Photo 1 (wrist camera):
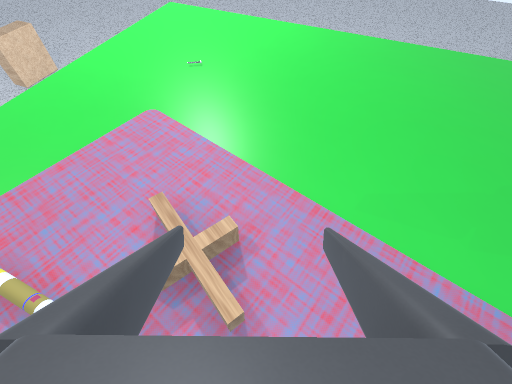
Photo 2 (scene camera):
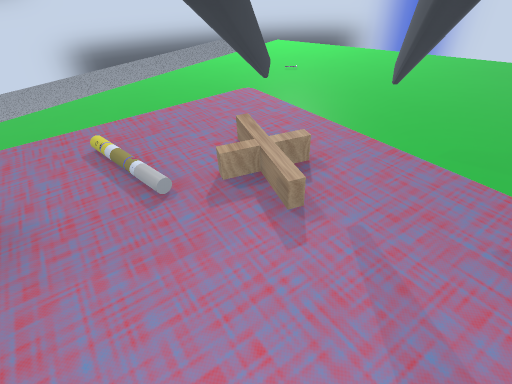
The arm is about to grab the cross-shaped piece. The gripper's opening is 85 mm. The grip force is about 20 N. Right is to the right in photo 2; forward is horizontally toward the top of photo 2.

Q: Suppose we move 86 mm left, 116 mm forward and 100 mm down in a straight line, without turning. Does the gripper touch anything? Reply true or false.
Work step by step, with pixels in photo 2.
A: Path of the gripper's tip: (327, 71) to (230, 133)
Height above the table: 103 mm to 3 mm
After 122 mm, a finger hits the cross-shaped piece at (290, 131).
Answer: true
